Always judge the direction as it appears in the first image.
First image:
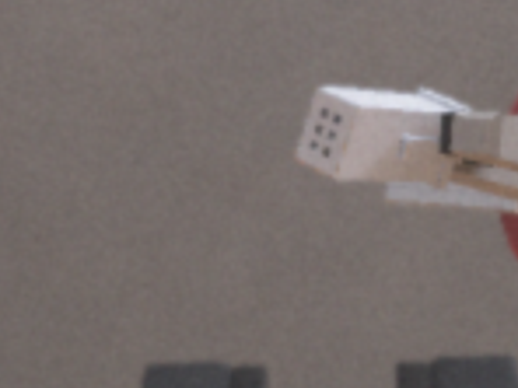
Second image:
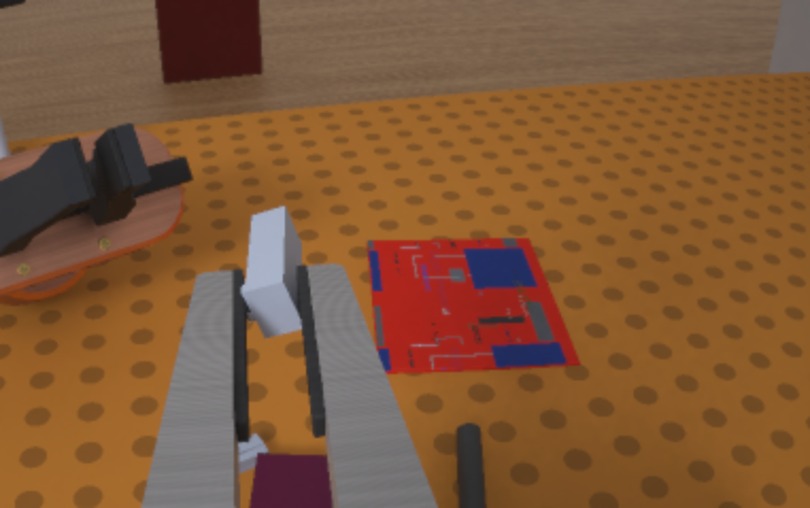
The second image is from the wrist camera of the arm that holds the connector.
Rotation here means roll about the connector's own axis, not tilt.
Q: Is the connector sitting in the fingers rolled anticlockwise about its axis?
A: no

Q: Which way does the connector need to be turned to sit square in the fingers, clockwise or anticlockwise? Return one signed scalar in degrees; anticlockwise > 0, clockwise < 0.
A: 18

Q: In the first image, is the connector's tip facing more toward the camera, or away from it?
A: toward
